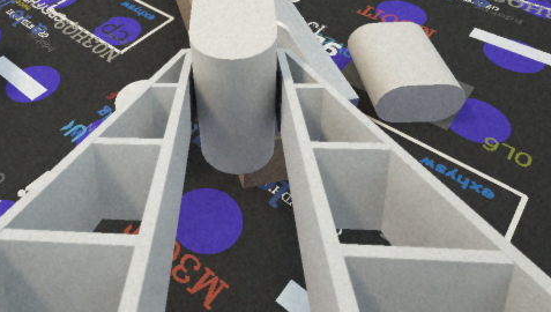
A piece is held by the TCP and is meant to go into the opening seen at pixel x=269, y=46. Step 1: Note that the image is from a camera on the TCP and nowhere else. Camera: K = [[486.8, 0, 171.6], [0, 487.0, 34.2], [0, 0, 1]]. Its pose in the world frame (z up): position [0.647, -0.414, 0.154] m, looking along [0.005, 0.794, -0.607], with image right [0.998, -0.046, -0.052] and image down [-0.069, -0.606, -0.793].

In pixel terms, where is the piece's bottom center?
x=237, y=126
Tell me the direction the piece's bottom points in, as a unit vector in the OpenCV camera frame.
[0.11, 0.80, 0.60]
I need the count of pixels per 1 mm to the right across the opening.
2.7
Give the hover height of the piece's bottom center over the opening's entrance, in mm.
7
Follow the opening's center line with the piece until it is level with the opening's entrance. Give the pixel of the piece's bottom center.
x=236, y=141
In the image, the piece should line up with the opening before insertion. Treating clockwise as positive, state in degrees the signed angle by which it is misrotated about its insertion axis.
+16°
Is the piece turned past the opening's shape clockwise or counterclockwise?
clockwise
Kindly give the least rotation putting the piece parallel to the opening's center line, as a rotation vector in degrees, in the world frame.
[1, 3, 0]
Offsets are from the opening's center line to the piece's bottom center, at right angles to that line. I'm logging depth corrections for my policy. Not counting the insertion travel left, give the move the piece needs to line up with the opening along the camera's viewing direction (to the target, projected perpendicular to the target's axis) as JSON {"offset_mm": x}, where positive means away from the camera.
{"offset_mm": 48}
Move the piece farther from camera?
Yes
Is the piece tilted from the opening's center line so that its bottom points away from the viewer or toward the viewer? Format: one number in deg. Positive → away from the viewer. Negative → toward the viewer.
0
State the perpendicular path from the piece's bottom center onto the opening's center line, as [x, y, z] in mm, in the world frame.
[19.3, 44.8, 0.0]
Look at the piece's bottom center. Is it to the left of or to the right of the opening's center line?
left
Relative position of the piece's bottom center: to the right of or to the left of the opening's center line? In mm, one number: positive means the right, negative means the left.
-9
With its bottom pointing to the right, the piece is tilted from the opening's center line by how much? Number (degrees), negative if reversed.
3
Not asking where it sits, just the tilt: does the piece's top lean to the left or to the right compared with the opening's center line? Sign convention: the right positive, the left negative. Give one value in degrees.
-3
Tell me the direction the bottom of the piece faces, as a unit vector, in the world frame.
[0.05, -0.01, -1.00]
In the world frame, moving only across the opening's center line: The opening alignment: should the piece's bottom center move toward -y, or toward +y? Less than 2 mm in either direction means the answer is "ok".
+y
